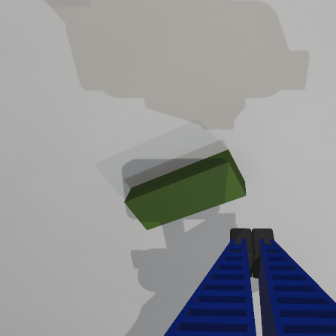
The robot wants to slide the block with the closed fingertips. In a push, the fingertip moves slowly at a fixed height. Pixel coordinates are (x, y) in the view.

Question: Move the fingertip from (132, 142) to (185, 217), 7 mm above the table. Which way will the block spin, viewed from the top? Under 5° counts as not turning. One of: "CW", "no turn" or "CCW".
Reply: CCW
